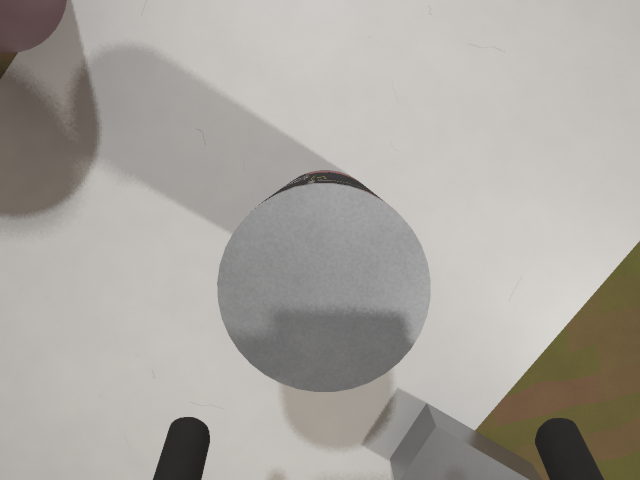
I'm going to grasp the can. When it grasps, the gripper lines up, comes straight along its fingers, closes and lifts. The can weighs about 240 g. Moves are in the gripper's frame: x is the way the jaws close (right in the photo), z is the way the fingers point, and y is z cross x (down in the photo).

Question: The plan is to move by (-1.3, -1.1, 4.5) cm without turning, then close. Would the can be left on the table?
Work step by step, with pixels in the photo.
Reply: Open fingertips: (189, 279) and (442, 279)
Their height above the table: 11.3 cm
Way in: clear.
The fingers overlap it by 2.4 cm from their tips.
Width at the pads: 5.2 cm
Once gripped, the pads press on it head-on.
Weight: about 240 g
Center of mass: (324, 247)
The pads can hold that.
Answer: No

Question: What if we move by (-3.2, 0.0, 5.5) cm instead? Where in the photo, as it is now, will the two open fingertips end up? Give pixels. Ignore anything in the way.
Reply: (140, 291) and (372, 292)
